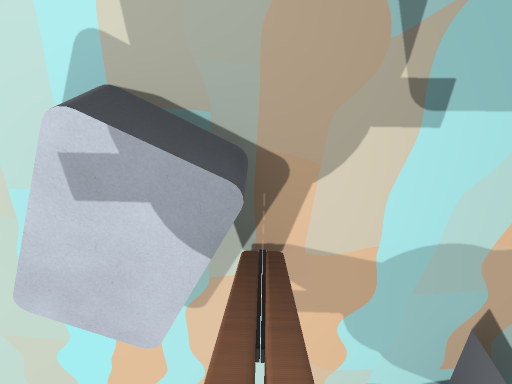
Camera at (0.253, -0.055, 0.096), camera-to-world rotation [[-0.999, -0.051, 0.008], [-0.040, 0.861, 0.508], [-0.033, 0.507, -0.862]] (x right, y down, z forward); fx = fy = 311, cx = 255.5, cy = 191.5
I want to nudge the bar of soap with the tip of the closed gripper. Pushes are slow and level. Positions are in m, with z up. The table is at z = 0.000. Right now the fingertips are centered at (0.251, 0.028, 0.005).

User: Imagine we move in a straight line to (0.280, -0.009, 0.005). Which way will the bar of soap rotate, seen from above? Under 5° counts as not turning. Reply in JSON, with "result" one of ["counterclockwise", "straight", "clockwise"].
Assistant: {"result": "counterclockwise"}

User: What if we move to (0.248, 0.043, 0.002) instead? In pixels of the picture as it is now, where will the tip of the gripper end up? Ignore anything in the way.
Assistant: (265, 281)

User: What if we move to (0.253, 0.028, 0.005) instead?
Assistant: (255, 256)

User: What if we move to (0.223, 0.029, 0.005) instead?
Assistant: (332, 263)
